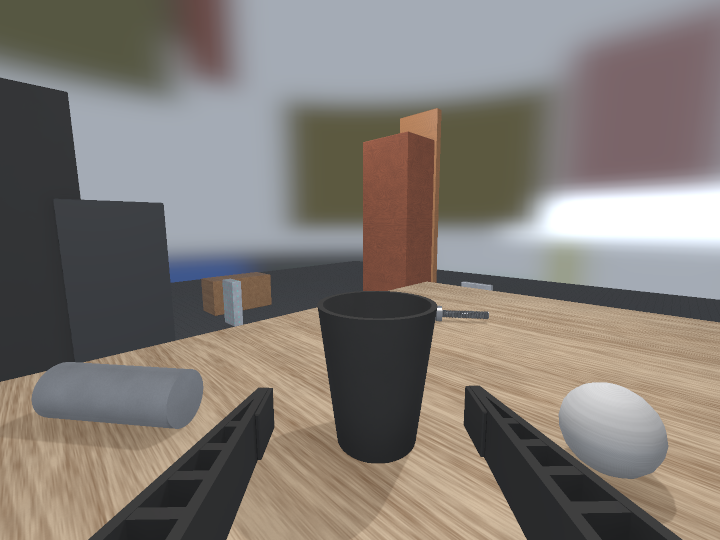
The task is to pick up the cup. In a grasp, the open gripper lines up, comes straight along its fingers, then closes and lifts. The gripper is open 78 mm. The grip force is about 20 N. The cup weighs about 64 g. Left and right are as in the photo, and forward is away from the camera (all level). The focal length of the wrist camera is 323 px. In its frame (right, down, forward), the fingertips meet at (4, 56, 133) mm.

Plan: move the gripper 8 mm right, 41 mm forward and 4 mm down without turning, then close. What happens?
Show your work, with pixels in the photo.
Open fingertips: (308, 370) and (454, 369)
Their height above the table: 65 mm
Way in: clear.
Between the pads: nothing. They close 3 mm short of it.
Answer: The fingers miss it, and close on air.

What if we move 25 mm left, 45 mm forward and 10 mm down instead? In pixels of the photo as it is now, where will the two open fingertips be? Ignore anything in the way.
(251, 378) and (392, 377)

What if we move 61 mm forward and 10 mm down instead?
(301, 366) and (431, 364)

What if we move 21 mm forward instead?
(285, 382) and (450, 380)

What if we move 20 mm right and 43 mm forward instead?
(331, 362) and (475, 361)
